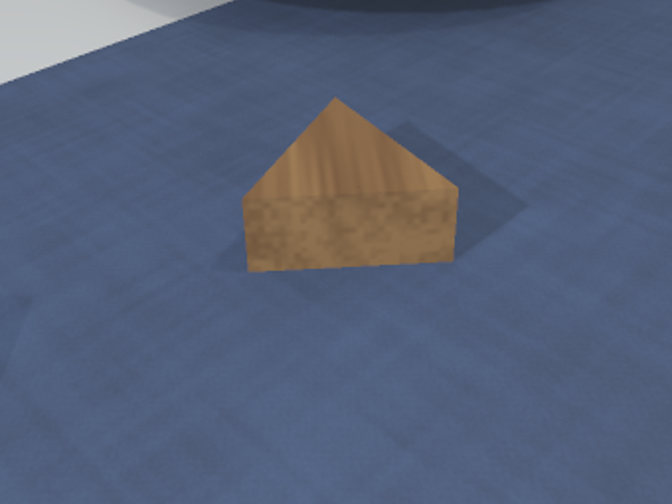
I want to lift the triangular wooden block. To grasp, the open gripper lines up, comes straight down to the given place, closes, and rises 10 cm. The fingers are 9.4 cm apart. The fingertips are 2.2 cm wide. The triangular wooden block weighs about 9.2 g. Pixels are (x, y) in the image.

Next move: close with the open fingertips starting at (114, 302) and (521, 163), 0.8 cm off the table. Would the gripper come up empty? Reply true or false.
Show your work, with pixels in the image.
Way in: clear.
The fingers overlap it by 1.0 cm from their tips.
Width at the pads: 3.7 cm
Once gripped, the pads press on it head-on.
Weight: about 9.2 g
Center of mass: (344, 193), 0.7 cm horizontally from the middle of where it's gripped
The pads can hold that.
Answer: false
